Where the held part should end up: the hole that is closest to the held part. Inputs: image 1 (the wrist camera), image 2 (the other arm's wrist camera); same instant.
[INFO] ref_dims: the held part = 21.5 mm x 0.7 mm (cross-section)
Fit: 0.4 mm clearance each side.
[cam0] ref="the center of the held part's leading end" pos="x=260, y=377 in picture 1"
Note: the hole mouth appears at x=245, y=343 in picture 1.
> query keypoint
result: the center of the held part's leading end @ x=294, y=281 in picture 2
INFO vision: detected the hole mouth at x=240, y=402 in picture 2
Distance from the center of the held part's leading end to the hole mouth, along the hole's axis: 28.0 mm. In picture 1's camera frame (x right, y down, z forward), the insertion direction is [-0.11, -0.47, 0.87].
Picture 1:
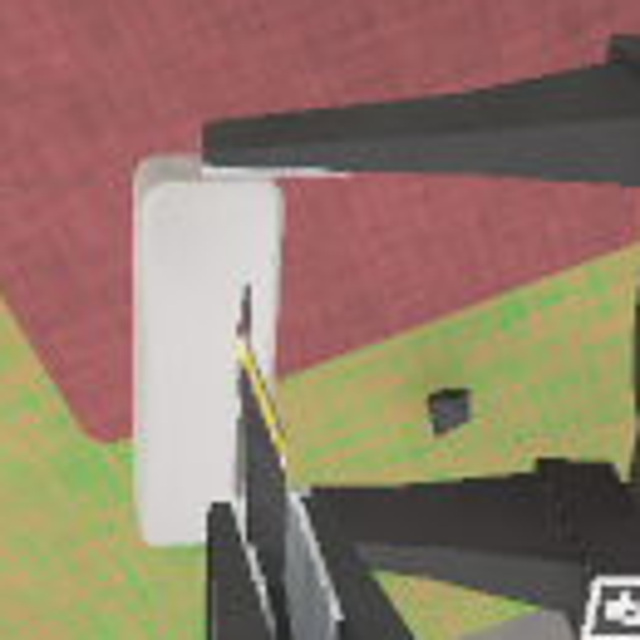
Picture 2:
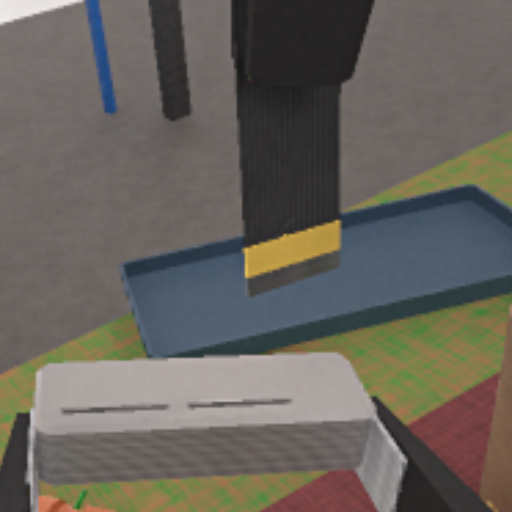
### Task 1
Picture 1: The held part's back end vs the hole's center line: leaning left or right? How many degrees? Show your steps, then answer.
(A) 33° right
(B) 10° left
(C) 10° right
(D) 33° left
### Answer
Tip at x=260, y=377
50 mm back along its center line: x=274, y=615
If it were straight, that would be at x=331, y=573
The difference has a component of 68.4 px left
At about 8.24 px/mm, that's 68.4 / 8.24 = 8.3 mm
Its back end leans asin(8.3 / 50) = 10° that way, so its tip points right
So: B

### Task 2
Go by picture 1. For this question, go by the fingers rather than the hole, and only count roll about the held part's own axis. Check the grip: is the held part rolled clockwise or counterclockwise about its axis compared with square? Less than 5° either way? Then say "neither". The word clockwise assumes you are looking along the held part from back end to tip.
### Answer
counterclockwise

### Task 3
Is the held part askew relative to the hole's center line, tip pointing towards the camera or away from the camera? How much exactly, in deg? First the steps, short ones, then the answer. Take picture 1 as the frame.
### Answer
Tip at x=260, y=377
50 mm back along its center line: x=274, y=615
If it were straight, that would be at x=331, y=573
The difference has a component of 25.0 px away from the camera
At about 6.44 px/mm, that's 25.0 / 6.44 = 3.9 mm
Its back end leans asin(3.9 / 50) = 4° that way, so its tip points towards the camera
So: towards, 4°

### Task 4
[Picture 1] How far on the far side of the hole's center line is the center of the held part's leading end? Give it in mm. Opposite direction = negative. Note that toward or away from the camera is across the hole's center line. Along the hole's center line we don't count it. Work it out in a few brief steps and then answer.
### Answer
Picture 1: tip at x=260, y=377, hole at x=245, y=343
Picture 2: tip at x=294, y=281, hole at x=240, y=402
Let g be the gap along the axis, d the offset away from picture 1's camera, and s the offset to the right in picture 1
s ≈ 0.4 mm
In picture 1 it looks 5.8 mm out along the axis: 0.48 g + 0.88 d = 5.8
In picture 2 it looks 24.9 mm out along the axis: 0.78 g - 0.38 d - 0.5 s = 24.9
Solving: g = 28.0 mm, d = -8.7 mm
So: -8.7

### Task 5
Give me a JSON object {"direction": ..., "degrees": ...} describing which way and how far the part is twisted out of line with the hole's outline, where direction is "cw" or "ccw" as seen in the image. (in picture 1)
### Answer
{"direction": "ccw", "degrees": 20}

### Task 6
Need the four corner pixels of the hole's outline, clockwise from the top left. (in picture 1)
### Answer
x=243, y=285, x=252, y=285, x=246, y=398, x=238, y=398

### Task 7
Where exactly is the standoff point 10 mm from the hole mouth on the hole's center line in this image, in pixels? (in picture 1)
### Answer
x=254, y=369

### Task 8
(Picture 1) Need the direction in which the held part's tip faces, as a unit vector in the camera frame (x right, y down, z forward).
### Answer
[0.02, -0.58, 0.81]

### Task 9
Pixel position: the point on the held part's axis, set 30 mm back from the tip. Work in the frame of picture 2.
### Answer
x=290, y=126

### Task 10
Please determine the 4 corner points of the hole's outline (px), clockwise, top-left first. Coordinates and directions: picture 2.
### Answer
x=188, y=402, x=290, y=397, x=292, y=402, x=189, y=407

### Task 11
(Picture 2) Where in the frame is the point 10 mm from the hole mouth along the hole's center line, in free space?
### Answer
x=245, y=365

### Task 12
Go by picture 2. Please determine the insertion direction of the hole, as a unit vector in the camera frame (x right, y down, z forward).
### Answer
[-0.02, 0.83, 0.56]

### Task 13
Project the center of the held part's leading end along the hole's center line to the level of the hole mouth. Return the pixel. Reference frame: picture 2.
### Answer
x=275, y=393

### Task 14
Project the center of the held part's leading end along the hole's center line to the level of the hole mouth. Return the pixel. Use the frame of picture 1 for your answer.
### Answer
x=232, y=301

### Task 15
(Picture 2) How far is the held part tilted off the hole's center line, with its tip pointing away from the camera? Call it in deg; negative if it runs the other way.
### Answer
-5

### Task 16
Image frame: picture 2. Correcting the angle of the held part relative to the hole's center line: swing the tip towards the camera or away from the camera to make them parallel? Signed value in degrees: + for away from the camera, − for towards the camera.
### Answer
5
